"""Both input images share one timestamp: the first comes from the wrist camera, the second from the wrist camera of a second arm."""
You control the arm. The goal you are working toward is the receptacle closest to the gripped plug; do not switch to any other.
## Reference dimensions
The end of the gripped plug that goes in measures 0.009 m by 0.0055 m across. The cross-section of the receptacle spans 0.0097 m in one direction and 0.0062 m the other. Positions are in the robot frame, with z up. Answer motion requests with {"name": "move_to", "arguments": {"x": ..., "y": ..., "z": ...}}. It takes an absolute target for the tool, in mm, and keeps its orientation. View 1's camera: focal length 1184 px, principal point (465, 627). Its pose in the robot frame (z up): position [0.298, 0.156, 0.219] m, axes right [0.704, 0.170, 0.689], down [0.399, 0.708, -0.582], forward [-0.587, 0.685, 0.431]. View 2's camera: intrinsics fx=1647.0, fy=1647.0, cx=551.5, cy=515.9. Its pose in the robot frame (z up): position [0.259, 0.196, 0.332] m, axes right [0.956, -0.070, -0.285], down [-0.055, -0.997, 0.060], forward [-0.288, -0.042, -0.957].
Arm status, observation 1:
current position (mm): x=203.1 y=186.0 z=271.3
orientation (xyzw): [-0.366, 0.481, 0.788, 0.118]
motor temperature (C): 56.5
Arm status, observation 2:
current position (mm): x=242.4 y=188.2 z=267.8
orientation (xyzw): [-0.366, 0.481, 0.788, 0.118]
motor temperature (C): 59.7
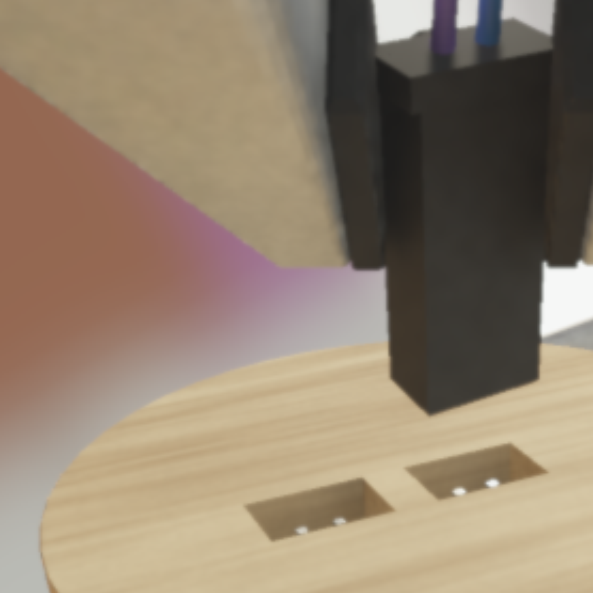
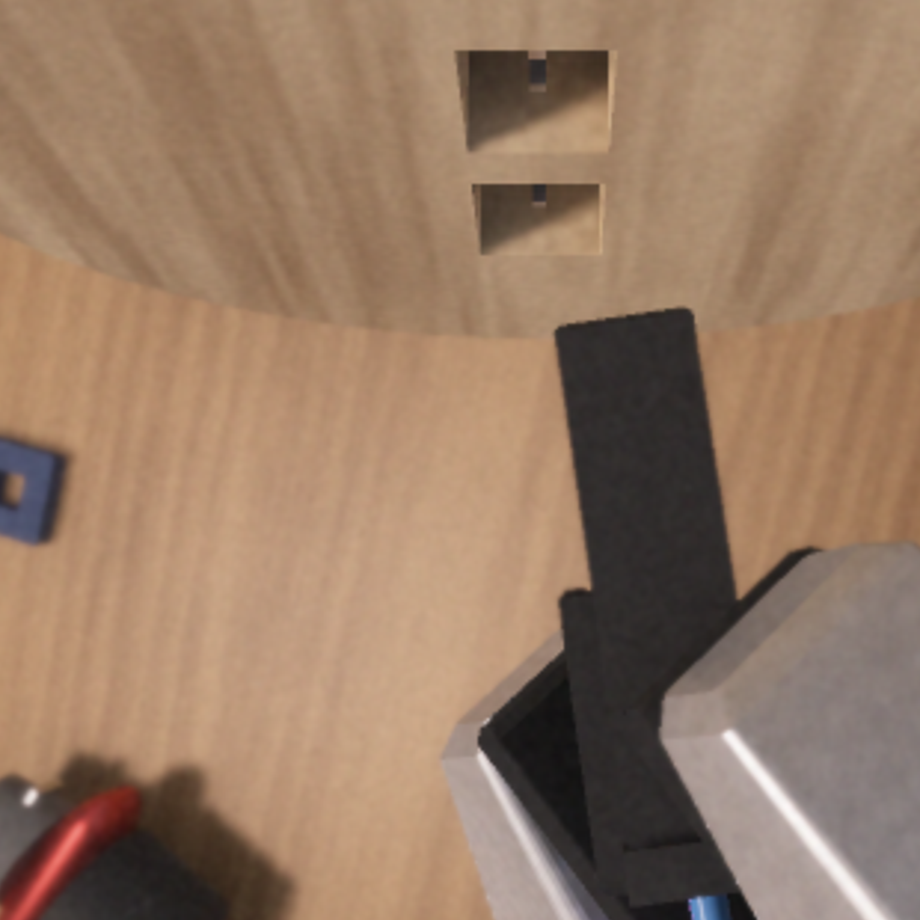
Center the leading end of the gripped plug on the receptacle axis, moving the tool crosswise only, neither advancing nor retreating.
{"name": "move_to", "arguments": {"x": 239.8, "y": 189.1, "z": 271.5}}

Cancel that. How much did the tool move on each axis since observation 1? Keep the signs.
x=39.3 y=2.2 z=-3.5

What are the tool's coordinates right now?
x=242.4 y=188.2 z=267.8
